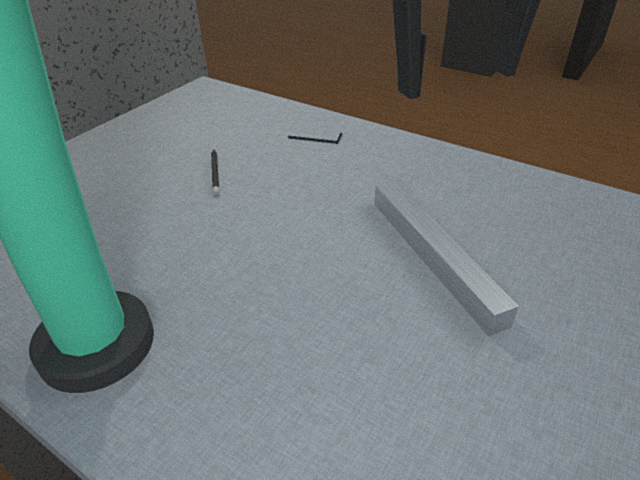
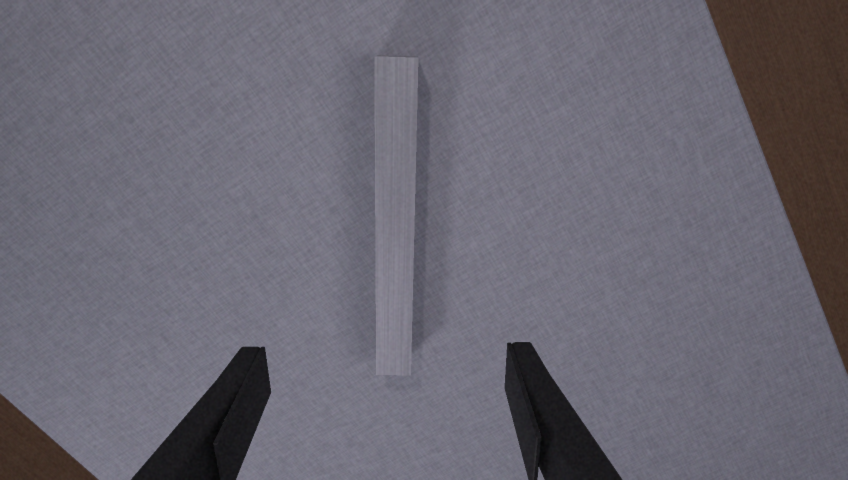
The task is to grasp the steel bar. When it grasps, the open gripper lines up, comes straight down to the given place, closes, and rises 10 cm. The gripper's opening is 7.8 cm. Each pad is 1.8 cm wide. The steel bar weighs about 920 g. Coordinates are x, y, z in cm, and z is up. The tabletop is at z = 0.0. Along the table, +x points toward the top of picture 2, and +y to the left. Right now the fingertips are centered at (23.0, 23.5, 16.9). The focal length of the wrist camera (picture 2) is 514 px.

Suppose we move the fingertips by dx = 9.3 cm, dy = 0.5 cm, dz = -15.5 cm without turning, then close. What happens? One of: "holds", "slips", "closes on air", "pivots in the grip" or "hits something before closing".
pivots in the grip
